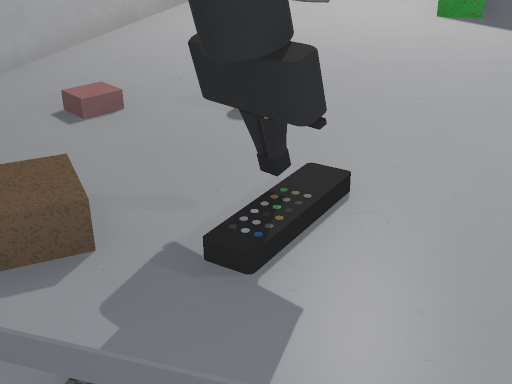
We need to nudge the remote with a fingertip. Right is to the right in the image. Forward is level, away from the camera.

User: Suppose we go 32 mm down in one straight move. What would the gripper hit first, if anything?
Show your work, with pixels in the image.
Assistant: Path of the gripper's tip: [275, 167] to [275, 200]
Height above the table: 37 mm to 5 mm
After 17 mm, a finger hits the remote at [276, 193].
Answer: The remote
